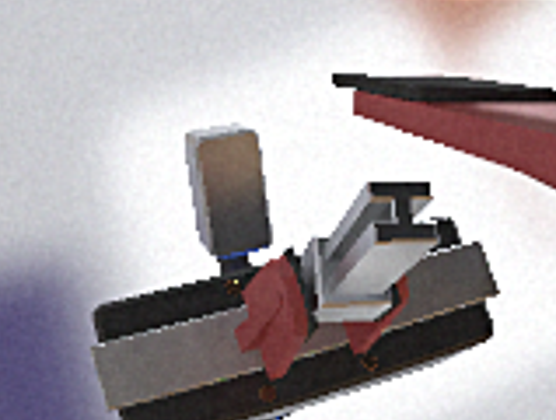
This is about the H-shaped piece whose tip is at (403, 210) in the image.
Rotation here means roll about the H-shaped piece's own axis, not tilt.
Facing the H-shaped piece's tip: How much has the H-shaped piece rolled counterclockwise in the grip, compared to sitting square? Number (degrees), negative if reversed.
-14
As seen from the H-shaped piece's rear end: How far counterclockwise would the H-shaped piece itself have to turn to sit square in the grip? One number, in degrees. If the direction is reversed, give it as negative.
-14
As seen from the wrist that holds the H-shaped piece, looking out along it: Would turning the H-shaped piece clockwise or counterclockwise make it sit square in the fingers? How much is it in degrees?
14 deg clockwise
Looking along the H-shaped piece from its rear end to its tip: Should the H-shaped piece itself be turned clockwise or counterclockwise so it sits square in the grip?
clockwise
